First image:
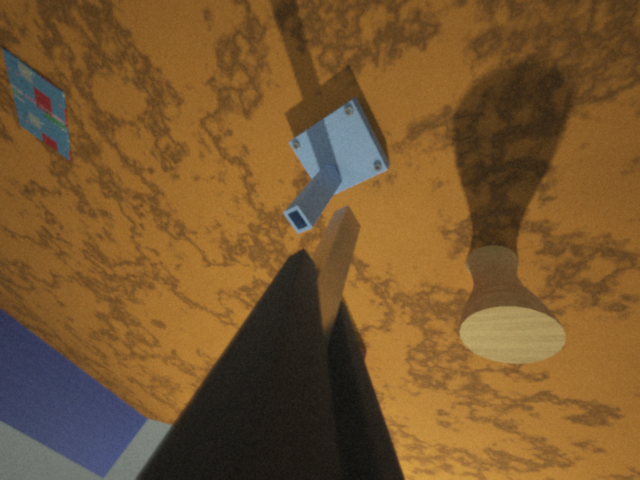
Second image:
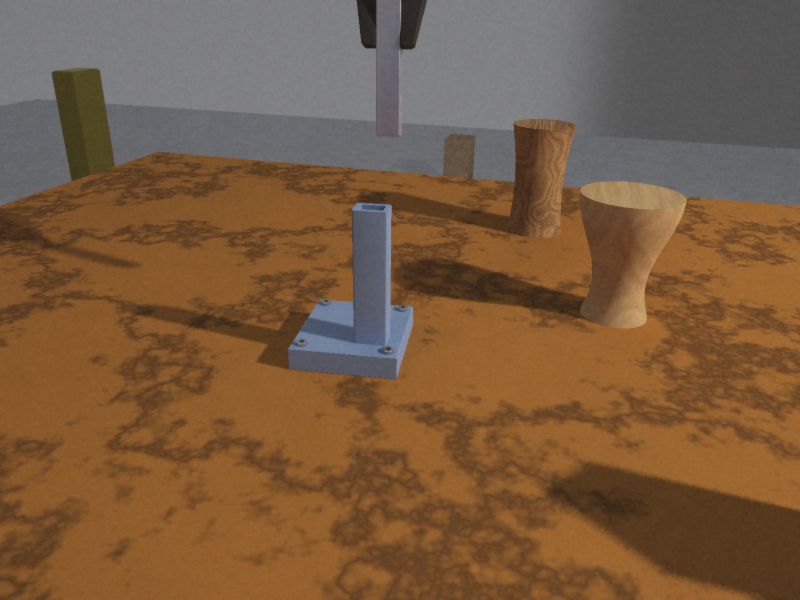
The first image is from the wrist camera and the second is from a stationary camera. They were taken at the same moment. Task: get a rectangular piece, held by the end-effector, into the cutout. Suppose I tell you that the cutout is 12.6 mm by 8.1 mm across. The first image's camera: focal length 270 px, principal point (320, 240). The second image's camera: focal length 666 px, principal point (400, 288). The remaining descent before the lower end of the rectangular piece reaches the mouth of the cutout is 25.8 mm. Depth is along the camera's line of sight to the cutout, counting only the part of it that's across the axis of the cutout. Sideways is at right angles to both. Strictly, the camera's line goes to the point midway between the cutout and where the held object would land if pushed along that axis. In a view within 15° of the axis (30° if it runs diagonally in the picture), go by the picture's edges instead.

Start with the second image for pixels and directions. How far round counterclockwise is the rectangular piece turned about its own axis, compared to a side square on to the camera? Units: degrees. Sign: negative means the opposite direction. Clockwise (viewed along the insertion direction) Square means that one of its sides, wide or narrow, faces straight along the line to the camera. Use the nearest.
-10
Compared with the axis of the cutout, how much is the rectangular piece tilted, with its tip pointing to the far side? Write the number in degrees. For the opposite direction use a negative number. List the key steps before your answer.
If it were straight, the rectangular piece would be seen about 79° from end-on
It's seen about 85° from end-on
Its tail end leans 85 - 79 = 6° to the far side, so its tip points to the near side
Answer: -6
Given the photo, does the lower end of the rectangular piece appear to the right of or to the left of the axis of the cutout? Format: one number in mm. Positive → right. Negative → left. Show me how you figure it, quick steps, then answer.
Tip at (388, 136), cutout at (371, 207)
Gap along the axis ≈ 25.8 mm
Pushed straight in, it lands at (388, 184)
Its miss has a component of 16.5 px right
Scale that way ≈ 1.96 px/mm
Offset = 16.5 / 1.96 = 8.4 mm
Answer: 8.4
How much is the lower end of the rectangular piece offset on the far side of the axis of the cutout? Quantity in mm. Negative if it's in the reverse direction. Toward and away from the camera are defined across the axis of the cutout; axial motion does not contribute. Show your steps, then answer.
The second image: tip at (388, 136), cutout at (371, 207)
The first image: tip at (347, 218), cutout at (297, 220)
Let g be the gap along the axis, d the offset away from the second image's camera, and s the offset to the right in the second image
s ≈ 8.4 mm
In the second image it looks 37.3 mm out along the axis: 0.96 g + 0.29 d = 37.3
In the first image it looks -14.6 mm out along the axis: 0.64 g - 0.75 d + 0.17 s = -14.6
Solving: g = 25.8 mm, d = 43.4 mm
Answer: 43.4
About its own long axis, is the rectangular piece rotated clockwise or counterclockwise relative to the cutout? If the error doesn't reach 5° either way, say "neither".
neither
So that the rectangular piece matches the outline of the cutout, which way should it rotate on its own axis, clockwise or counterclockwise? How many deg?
0°
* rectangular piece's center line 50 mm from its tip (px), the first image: (320, 291)
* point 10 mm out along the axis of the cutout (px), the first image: (291, 228)
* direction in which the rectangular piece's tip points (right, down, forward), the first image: [0.26, -0.52, 0.81]
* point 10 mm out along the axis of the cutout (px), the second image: (371, 187)
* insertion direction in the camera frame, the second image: [-0.01, 0.91, 0.40]
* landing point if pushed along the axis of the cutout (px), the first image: (359, 194)
